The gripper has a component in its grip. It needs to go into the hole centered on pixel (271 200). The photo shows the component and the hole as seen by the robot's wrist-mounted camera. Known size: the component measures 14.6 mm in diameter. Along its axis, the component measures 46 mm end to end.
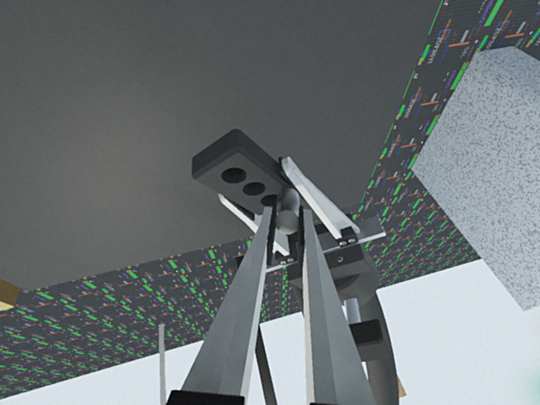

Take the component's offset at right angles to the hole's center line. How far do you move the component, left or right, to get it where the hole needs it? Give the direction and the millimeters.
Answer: 12 mm left

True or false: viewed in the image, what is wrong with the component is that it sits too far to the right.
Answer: True

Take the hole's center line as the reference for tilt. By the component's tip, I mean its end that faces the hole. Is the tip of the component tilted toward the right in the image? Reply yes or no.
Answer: yes

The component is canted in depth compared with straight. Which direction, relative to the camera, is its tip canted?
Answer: Away from the camera

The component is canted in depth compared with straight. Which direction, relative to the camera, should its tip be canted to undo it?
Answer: Toward the camera

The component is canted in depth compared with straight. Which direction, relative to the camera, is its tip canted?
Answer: Away from the camera

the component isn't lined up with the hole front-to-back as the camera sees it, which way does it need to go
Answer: back, away from the camera

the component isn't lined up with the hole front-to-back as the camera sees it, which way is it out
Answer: forward, toward the camera
